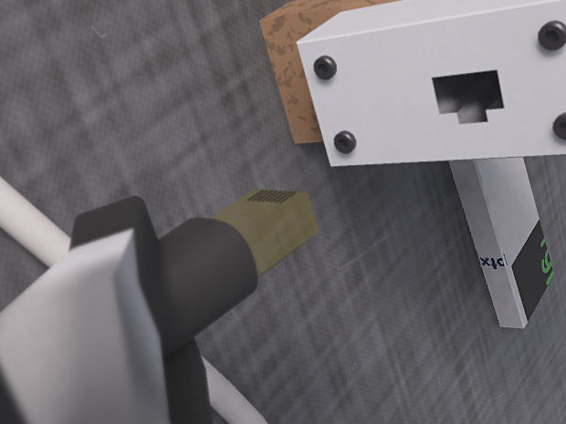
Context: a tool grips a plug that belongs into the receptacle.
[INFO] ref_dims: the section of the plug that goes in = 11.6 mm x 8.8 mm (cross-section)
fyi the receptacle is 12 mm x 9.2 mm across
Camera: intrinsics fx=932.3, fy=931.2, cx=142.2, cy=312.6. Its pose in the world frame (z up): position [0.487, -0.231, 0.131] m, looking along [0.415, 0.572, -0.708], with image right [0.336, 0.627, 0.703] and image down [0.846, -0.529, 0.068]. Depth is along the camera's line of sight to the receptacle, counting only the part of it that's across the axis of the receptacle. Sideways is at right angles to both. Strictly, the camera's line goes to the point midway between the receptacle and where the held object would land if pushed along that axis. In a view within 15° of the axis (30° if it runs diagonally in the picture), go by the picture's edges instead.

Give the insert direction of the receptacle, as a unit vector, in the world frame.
[0.00, 1.00, 0.00]
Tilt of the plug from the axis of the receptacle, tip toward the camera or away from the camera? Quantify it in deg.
Toward, 6°
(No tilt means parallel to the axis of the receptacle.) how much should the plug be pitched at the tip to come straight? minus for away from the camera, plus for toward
-6°
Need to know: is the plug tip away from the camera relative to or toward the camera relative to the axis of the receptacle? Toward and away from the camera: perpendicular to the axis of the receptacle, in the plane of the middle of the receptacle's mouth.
Away
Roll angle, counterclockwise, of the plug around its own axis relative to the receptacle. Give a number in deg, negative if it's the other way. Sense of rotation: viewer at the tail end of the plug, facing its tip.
0
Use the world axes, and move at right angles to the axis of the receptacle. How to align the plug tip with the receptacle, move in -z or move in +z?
+z
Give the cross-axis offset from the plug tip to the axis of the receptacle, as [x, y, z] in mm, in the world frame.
[-0.3, 0.0, 10.6]
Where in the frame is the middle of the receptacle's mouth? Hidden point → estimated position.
x=467, y=92
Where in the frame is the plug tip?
x=286, y=208
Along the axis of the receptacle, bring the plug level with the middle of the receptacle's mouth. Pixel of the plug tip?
x=412, y=100
